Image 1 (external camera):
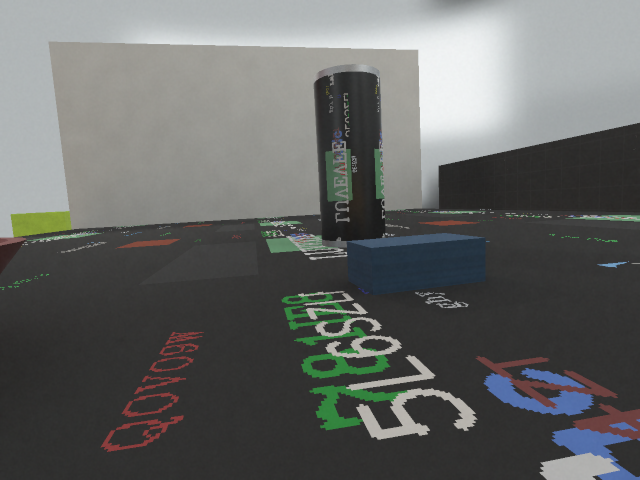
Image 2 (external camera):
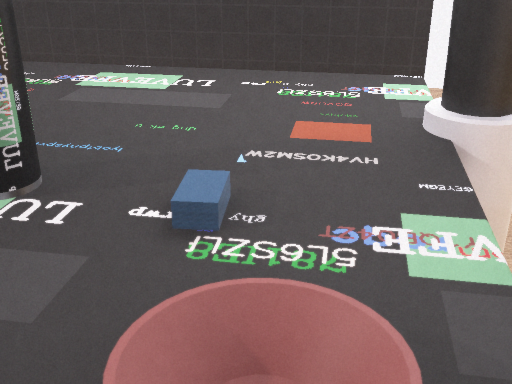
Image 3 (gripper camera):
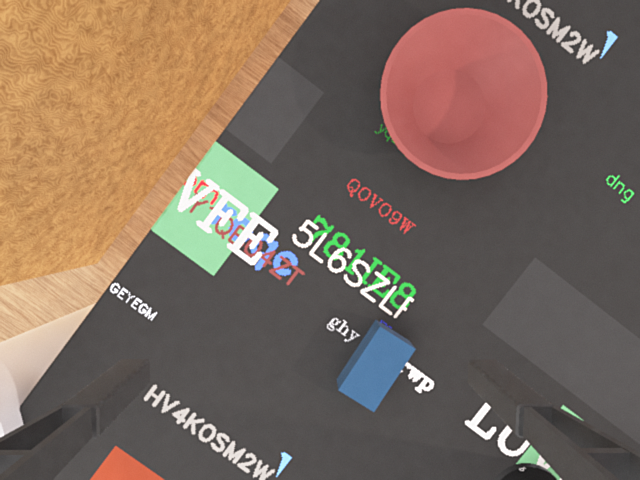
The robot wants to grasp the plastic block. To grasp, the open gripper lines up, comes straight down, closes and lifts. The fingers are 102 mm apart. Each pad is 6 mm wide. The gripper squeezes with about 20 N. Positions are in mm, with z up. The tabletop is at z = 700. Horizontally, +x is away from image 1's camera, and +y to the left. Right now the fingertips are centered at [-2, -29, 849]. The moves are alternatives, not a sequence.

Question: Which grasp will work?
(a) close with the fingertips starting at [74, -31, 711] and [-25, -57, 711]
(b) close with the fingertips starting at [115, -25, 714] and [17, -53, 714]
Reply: (b)

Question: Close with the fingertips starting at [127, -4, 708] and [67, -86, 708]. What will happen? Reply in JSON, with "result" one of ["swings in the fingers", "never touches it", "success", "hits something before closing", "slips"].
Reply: {"result": "never touches it"}

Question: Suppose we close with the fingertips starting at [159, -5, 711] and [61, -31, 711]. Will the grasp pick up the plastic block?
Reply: No

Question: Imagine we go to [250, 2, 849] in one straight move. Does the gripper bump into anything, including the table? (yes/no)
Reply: no

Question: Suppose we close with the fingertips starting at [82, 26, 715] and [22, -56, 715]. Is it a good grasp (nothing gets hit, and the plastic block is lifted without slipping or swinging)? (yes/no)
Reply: no

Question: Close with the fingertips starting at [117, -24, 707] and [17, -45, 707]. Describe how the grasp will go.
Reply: It's held firmly, and lifts cleanly.

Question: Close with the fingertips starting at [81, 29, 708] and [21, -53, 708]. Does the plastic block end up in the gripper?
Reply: No

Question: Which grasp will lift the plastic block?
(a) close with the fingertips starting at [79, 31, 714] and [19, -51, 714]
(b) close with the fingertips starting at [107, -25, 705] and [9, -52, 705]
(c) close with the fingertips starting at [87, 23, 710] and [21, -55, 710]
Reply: (b)

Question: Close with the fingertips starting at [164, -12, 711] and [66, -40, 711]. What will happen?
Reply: A finger hits the can on the way in.
